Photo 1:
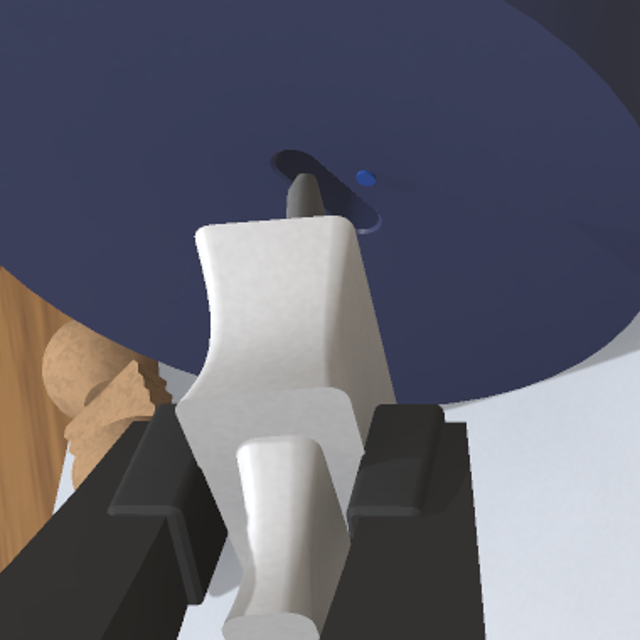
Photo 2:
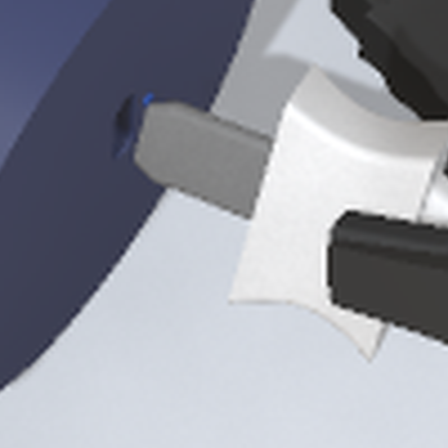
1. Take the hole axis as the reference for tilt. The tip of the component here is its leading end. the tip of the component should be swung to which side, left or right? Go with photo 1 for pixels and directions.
right
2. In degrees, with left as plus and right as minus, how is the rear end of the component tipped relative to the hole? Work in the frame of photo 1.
-6°
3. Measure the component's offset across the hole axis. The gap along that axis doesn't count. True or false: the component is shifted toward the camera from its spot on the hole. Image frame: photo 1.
True
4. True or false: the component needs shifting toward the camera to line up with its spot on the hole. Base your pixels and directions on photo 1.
False
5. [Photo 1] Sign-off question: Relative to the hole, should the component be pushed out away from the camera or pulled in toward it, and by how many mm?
Out away from the camera, 1.1 mm
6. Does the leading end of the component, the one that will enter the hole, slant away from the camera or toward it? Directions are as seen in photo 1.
away
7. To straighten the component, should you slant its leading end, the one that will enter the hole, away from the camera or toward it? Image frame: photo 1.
toward
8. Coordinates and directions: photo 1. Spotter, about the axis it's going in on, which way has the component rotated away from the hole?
Clockwise
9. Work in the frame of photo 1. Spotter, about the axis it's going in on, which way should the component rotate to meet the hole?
Counterclockwise
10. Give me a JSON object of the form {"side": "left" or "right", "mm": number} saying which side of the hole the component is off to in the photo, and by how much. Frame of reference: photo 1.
{"side": "left", "mm": 1.2}
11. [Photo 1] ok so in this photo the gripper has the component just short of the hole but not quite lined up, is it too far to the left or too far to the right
too far to the left
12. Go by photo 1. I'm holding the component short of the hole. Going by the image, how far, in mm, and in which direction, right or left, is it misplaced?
1.2 mm, left
